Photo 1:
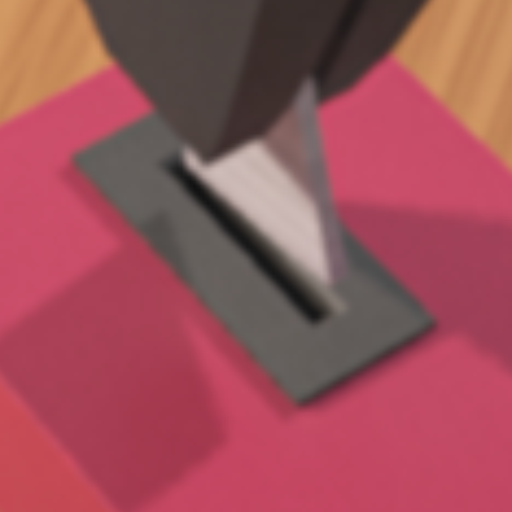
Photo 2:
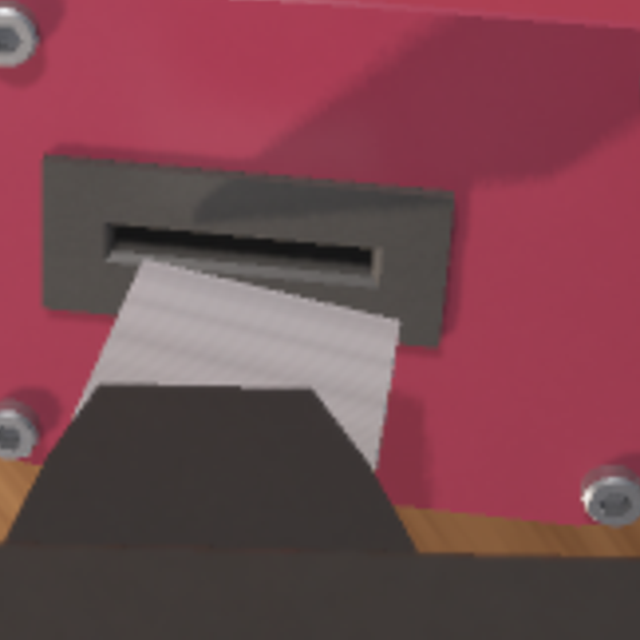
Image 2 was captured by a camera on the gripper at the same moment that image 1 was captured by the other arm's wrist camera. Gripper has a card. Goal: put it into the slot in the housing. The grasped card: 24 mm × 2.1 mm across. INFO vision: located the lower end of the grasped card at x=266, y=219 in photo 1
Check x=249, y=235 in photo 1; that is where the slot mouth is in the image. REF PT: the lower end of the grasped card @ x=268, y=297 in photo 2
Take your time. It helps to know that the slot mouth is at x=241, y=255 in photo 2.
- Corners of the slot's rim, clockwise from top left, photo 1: x=164, y=165, x=189, y=151, x=338, y=307, x=312, y=322
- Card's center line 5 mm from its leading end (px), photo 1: x=258, y=182
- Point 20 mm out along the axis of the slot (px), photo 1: x=248, y=100
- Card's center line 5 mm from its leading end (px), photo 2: x=255, y=339
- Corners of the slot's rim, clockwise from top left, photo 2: x=112, y=229, x=374, y=254, x=372, y=281, x=111, y=256
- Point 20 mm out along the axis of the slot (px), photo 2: x=227, y=430
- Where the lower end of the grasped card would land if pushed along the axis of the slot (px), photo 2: x=270, y=258
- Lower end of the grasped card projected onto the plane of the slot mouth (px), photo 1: x=266, y=252

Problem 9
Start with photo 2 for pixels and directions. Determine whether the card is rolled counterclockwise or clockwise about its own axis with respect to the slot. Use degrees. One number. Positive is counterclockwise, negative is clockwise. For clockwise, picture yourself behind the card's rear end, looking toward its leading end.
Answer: 0.0

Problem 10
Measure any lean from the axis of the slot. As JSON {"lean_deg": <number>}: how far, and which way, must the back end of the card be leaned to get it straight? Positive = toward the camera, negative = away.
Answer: {"lean_deg": 2.5}

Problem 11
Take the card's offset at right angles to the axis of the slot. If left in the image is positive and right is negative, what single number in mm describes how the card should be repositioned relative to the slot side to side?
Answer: +2.8 mm

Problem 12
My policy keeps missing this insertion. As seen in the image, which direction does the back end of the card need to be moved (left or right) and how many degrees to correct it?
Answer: Right, 10.8 degrees

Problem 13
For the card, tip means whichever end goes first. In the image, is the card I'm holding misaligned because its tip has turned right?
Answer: Yes

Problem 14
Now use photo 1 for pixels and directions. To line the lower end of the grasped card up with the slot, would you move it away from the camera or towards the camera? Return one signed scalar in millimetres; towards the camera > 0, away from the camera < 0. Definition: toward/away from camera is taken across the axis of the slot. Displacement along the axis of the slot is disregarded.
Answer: -2.2

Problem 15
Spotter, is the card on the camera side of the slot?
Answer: Yes
